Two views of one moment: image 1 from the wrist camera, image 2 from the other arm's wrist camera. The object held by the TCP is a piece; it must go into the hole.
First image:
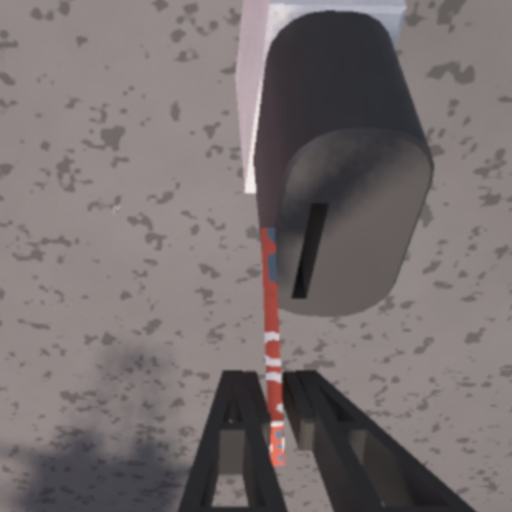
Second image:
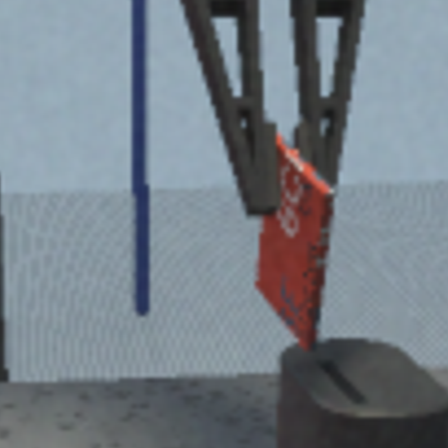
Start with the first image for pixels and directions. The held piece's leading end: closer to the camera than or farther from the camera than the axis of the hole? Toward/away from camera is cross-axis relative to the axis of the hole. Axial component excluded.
closer
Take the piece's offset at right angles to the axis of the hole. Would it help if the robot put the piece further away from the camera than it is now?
Yes
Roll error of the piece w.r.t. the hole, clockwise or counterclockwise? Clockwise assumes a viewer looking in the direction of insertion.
counterclockwise
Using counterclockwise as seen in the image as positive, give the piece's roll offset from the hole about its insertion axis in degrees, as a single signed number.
10
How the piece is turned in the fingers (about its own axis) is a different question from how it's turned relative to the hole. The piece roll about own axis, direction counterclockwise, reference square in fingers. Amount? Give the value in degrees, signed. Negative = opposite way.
+10
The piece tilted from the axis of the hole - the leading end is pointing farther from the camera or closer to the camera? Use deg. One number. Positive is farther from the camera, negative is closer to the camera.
-16
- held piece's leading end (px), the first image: [269, 263]
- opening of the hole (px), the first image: [308, 254]
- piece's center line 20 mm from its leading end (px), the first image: [274, 373]
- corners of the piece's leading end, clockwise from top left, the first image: [260, 227], [274, 226], [277, 293], [266, 294]
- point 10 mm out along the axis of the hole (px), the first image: [315, 293]
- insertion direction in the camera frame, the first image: [0.03, -0.75, 0.66]
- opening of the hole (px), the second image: [341, 381]
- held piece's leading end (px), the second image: [284, 317]
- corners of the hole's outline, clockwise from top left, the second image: [315, 361], [330, 361], [370, 402], [353, 403]
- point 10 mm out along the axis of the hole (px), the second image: [343, 329]
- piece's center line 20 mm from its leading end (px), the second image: [294, 223]
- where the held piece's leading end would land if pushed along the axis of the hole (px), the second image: [283, 371]
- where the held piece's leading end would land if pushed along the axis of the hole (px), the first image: [265, 221]
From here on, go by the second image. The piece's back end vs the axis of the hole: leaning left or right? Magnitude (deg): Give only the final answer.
4 deg right
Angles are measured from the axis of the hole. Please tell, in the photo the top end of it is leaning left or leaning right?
right
